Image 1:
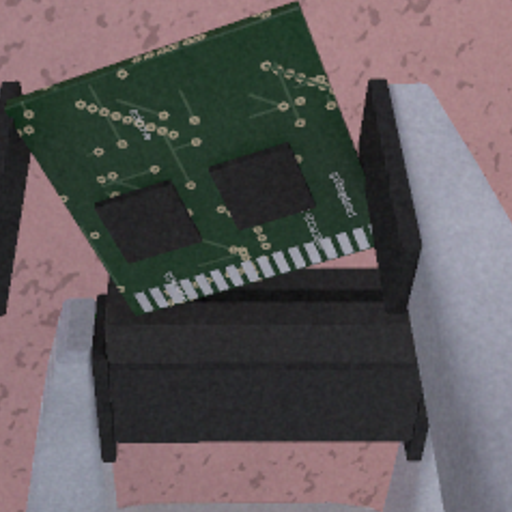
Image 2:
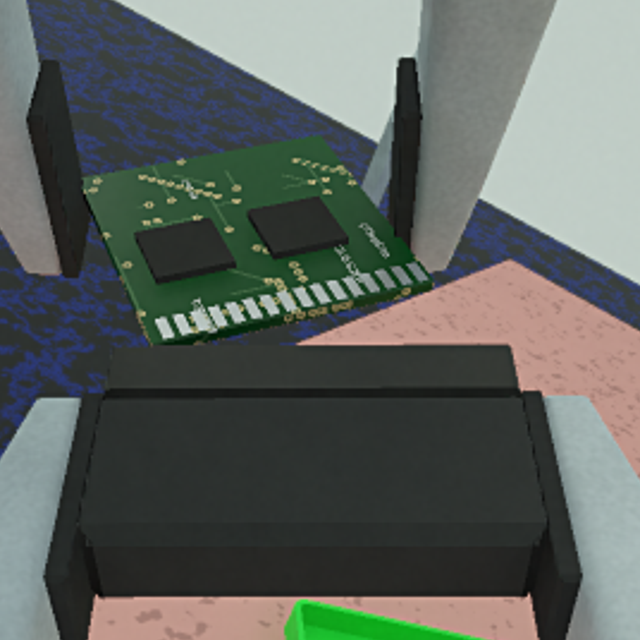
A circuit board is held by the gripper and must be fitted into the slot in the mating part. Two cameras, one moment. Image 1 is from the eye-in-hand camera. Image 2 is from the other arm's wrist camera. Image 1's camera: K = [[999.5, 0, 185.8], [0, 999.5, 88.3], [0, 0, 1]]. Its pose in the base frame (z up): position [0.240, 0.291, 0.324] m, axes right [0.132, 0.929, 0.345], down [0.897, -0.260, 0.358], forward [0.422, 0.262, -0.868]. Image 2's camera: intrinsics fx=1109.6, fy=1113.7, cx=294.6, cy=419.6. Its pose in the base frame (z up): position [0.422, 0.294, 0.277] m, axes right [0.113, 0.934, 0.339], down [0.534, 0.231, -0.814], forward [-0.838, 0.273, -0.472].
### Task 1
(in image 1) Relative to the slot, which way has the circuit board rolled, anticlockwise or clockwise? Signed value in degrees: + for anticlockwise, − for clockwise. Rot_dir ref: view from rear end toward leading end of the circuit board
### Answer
1.4

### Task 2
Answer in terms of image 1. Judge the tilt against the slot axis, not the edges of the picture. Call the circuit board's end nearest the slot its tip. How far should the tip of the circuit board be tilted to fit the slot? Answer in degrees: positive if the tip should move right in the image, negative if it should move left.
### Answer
-21.1°

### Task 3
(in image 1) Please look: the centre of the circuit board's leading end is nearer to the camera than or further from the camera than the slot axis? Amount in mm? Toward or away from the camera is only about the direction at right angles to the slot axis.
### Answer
nearer, 3 mm

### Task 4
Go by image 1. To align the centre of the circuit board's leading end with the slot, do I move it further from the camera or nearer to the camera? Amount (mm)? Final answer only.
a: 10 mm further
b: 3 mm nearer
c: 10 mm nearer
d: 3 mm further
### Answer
d

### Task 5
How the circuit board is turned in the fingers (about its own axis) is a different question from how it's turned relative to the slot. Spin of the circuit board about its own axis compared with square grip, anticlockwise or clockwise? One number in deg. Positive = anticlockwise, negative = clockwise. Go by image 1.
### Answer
1.3
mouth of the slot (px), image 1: (267, 295)
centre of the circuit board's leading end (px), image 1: (259, 276)
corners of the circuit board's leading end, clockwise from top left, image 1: (136, 307), (388, 234), (391, 243), (136, 317)
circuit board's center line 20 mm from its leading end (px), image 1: (201, 161)
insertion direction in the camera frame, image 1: [0.01, 0.80, 0.60]
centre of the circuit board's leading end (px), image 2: (298, 317)
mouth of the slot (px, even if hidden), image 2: (311, 379)
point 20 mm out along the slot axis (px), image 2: (310, 267)
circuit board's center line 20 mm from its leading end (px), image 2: (240, 222)
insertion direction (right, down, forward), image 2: [-0.01, 0.70, -0.72]
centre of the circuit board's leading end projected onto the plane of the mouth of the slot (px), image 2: (297, 358)
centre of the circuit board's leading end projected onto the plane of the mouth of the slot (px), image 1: (258, 313)

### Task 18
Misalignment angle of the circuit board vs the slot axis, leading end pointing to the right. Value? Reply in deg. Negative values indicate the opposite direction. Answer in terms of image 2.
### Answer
21.2

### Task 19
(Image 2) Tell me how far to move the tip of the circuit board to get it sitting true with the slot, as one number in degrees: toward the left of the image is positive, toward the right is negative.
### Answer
21.2°
